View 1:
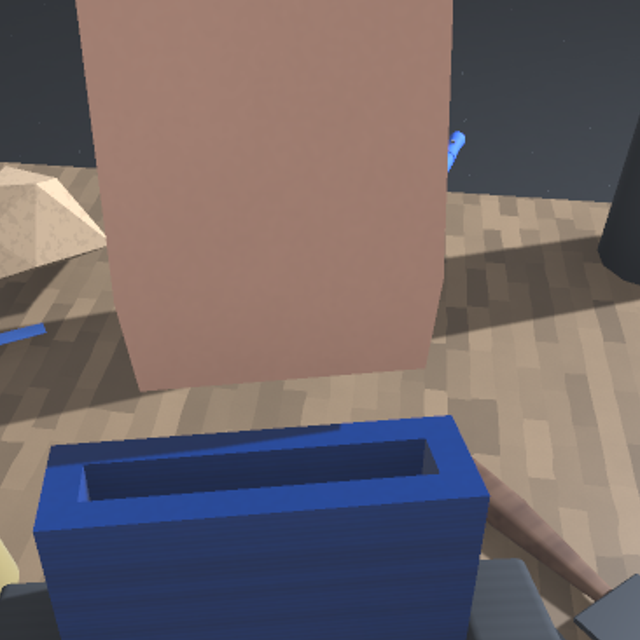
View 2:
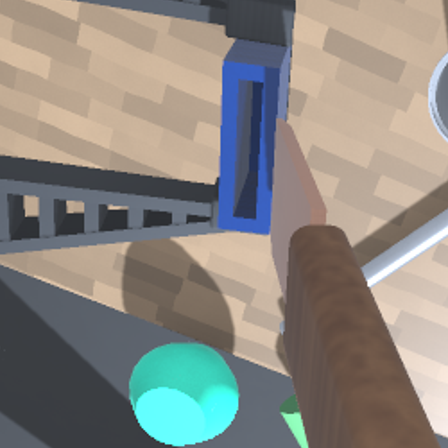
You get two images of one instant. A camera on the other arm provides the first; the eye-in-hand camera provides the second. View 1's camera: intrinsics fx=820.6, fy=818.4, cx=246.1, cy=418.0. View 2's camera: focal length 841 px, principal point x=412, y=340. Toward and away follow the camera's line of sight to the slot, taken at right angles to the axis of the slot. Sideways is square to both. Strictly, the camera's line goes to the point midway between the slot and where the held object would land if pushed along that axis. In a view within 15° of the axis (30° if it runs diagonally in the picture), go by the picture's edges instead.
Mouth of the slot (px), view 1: x=257, y=469
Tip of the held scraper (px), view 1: x=282, y=377
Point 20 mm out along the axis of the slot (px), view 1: x=247, y=245
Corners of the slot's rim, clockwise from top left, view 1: x=83, y=464, x=425, y=438, x=440, y=473, x=77, y=502
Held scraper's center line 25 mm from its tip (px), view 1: x=268, y=65
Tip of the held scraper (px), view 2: x=276, y=177
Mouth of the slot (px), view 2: x=247, y=152
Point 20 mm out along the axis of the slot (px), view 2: x=234, y=188
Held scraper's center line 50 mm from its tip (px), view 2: x=315, y=297
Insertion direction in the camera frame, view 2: [-0.04, -0.52, 0.85]
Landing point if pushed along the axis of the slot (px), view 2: x=278, y=169
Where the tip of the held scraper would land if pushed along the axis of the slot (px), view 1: x=283, y=421
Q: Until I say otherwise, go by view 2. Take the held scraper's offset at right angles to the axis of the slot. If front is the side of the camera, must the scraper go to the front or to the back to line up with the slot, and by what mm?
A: To the front, 1.4 mm.
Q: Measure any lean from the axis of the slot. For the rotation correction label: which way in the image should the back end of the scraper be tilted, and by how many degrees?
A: Left, 12°
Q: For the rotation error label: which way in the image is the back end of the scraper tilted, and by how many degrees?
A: Right, 12°
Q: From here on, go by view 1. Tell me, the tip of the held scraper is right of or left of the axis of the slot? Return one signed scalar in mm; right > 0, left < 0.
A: 2.4
